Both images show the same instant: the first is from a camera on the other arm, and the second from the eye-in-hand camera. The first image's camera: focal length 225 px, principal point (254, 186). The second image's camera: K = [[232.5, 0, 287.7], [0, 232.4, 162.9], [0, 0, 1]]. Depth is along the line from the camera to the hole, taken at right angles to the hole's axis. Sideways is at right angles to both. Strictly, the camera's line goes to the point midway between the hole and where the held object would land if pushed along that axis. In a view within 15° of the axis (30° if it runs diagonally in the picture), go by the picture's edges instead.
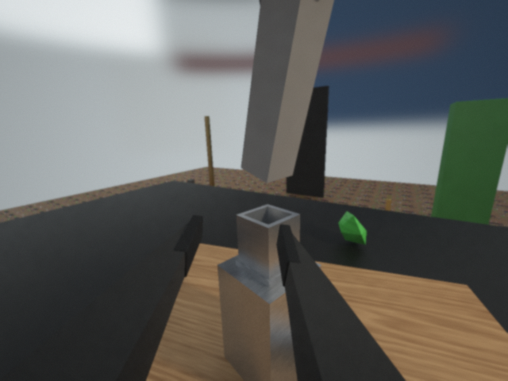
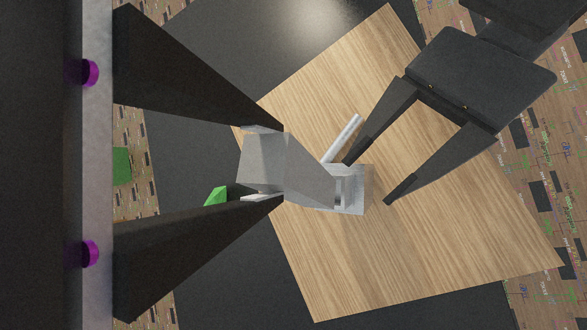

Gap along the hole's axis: 37.3 mm
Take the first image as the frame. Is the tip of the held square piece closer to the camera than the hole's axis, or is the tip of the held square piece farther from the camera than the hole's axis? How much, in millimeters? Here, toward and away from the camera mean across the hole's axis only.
Closer, 4.1 mm
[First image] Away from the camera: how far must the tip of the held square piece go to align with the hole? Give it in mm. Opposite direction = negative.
+4.1
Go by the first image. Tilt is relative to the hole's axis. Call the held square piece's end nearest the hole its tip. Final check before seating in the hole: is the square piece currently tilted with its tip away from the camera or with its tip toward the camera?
It is tilted with its tip 13° away from the camera.
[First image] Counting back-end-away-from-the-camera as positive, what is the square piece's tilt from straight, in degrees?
-13 degrees
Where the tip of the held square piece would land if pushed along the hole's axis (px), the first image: (267, 216)
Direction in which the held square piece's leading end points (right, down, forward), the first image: [-0.14, 0.88, 0.46]
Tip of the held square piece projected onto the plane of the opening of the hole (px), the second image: (331, 190)
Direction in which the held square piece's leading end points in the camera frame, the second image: [0.39, 0.28, 0.88]
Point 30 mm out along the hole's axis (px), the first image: (267, 179)
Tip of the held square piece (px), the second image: (320, 193)
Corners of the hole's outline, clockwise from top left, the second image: (316, 178), (341, 179), (340, 205), (315, 203)
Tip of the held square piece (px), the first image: (266, 171)
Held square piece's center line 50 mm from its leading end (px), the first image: (278, 104)
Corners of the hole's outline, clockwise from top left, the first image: (243, 214), (267, 206), (292, 214), (268, 224)
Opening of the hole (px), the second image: (328, 192)
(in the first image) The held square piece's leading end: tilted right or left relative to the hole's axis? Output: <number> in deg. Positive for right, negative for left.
-10
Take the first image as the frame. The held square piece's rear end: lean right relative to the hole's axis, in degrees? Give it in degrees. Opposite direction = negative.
+10
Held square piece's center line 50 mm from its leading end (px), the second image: (304, 183)
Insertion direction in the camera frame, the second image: [0.44, 0.00, 0.90]
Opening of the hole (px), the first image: (267, 214)
